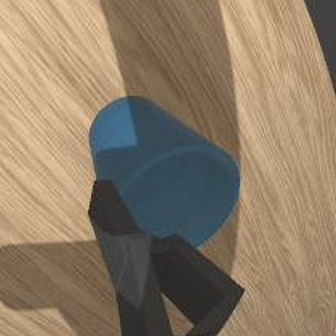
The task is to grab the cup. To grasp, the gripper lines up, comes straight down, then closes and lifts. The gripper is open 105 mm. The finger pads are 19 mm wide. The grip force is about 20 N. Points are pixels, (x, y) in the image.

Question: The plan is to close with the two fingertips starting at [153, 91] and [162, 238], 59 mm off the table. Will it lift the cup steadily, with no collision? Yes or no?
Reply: Yes
